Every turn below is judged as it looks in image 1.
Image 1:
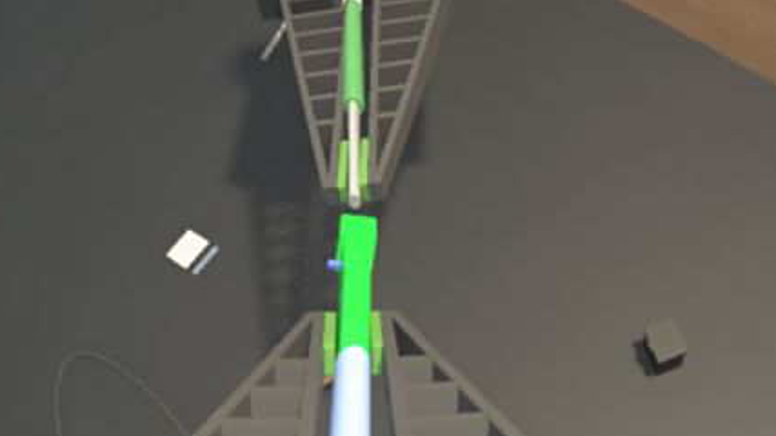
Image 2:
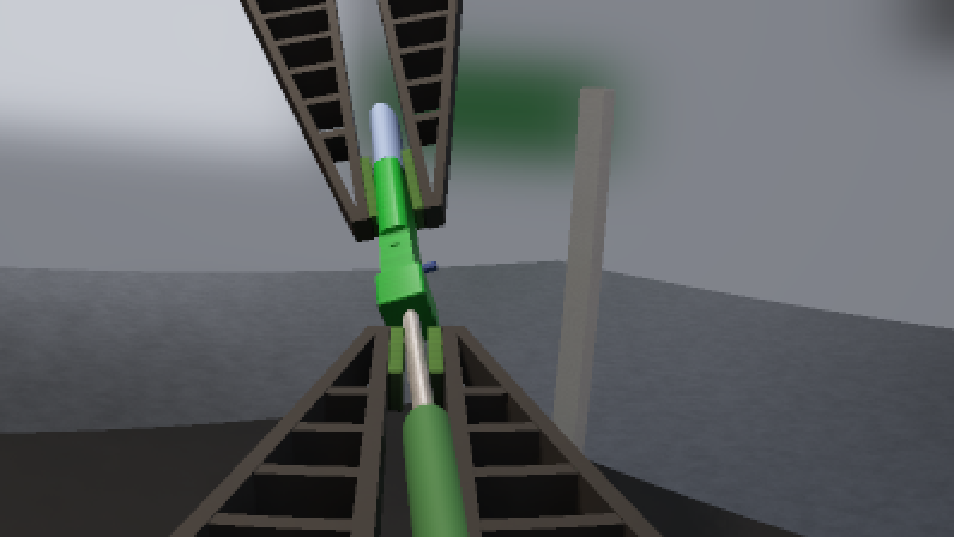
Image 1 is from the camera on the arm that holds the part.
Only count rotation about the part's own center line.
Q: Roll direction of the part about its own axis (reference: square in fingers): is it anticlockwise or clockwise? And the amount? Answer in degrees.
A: 7.8 degrees clockwise
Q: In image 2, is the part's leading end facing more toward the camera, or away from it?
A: toward
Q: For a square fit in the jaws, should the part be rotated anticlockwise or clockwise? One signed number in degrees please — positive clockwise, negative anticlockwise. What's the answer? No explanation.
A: -7.8
